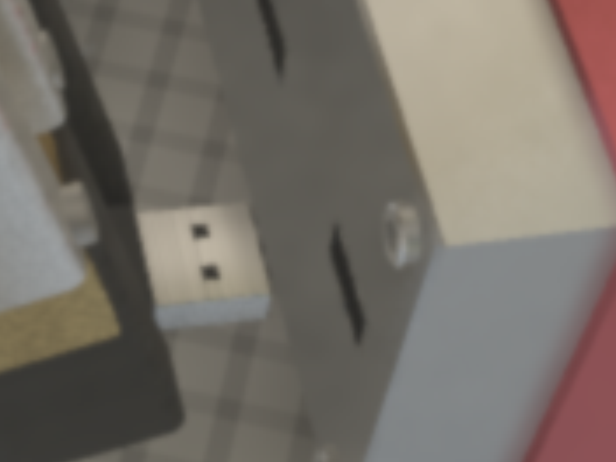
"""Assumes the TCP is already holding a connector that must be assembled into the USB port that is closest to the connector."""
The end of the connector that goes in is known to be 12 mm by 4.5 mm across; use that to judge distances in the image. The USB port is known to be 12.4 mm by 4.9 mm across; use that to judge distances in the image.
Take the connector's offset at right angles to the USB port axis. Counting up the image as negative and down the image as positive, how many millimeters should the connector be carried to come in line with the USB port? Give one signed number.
+4 mm

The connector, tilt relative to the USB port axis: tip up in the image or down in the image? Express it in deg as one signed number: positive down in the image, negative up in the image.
0.7

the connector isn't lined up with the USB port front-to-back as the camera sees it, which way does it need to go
forward, toward the camera

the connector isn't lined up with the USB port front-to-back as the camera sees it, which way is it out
back, away from the camera
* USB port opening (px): (347, 284)
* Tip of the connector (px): (258, 259)
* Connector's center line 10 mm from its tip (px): (161, 269)
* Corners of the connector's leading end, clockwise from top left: (248, 200), (272, 293), (267, 319), (244, 227)
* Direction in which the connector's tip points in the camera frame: [0.99, -0.11, 0.10]
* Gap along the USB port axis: 7 mm
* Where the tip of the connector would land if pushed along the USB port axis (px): (328, 251)
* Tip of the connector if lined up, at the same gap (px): (275, 293)
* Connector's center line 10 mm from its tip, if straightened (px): (162, 271)
